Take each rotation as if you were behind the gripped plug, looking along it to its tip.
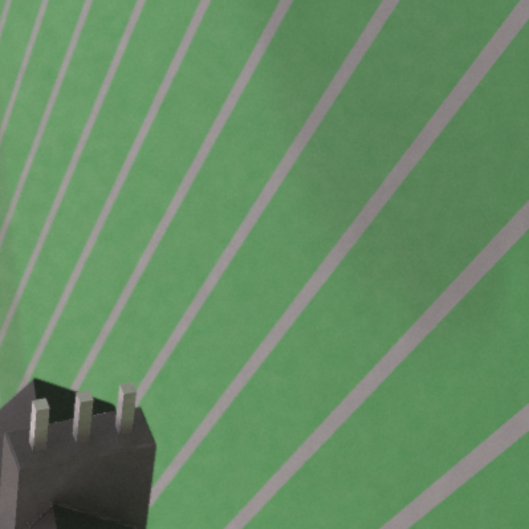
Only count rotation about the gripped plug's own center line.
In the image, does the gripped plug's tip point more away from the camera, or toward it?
toward
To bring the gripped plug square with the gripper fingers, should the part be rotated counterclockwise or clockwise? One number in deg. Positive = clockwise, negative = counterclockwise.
-9.2
